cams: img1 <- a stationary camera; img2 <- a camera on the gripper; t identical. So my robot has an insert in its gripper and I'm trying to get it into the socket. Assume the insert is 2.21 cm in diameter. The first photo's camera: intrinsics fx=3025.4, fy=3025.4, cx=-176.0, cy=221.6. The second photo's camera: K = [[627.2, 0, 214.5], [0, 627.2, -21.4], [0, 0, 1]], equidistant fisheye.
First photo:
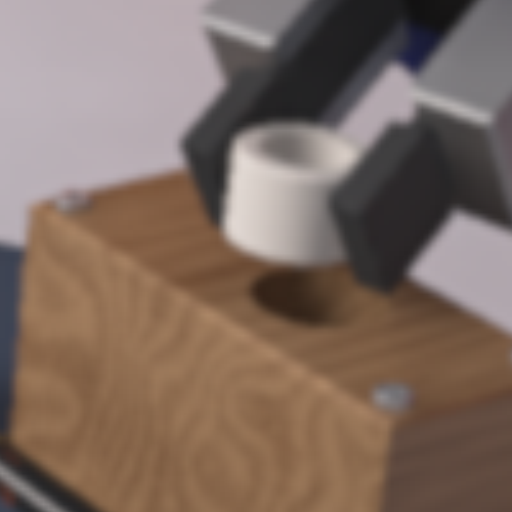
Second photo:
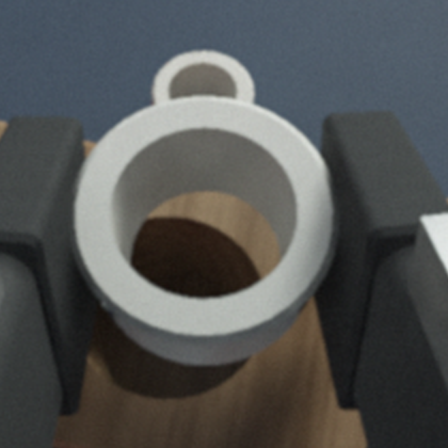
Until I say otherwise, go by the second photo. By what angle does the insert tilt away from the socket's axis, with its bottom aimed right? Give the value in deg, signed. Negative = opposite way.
0
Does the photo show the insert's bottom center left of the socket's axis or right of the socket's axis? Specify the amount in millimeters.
4.4 mm right
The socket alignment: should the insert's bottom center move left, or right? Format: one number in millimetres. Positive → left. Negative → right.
4.4
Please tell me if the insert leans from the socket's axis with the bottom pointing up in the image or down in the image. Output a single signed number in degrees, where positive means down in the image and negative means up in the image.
-2
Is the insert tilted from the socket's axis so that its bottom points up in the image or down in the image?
up
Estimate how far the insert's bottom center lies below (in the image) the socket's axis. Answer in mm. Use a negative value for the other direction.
-2.4
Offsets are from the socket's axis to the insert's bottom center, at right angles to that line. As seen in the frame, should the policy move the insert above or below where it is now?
Below
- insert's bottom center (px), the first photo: (294, 234)
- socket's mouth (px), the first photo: (319, 297)
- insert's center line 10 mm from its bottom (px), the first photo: (302, 176)
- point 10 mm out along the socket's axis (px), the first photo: (326, 240)
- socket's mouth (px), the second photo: (167, 304)
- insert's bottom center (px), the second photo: (205, 258)
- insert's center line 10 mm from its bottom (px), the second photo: (204, 227)
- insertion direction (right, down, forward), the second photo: [-0.01, 0.69, 0.72]
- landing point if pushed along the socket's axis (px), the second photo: (205, 285)
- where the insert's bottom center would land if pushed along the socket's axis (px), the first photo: (288, 292)
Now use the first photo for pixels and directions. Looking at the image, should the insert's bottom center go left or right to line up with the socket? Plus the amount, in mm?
5.0 mm right
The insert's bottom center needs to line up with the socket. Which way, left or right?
right
